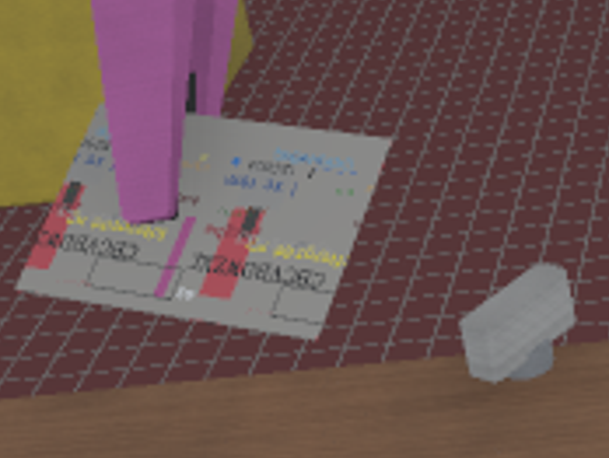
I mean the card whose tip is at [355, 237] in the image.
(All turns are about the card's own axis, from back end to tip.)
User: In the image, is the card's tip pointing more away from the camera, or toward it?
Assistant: toward
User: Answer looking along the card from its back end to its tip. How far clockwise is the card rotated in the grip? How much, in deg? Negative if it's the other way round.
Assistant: -15
